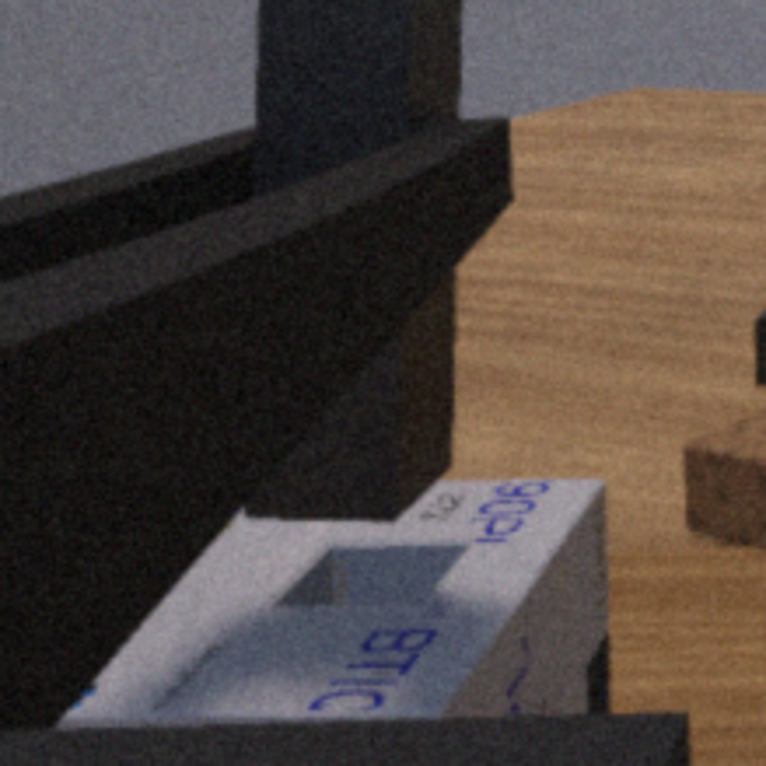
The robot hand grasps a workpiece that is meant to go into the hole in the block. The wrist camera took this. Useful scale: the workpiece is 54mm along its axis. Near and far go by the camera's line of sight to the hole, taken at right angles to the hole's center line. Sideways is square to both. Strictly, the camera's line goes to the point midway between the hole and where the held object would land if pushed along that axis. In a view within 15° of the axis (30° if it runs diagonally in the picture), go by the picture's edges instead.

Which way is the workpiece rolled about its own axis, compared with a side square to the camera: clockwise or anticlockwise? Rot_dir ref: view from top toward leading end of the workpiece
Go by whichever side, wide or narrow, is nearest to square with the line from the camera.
Clockwise
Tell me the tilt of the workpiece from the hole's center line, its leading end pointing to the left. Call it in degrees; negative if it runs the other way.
2
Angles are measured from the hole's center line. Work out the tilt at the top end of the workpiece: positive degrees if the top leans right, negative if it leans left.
+2°
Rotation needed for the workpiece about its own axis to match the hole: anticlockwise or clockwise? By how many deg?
0°
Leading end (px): (352,495)
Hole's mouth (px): (373,570)
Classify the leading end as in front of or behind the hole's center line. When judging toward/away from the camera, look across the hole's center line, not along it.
In front
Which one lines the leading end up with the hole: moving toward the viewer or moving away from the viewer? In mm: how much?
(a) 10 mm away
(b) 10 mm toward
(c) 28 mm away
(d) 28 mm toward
a
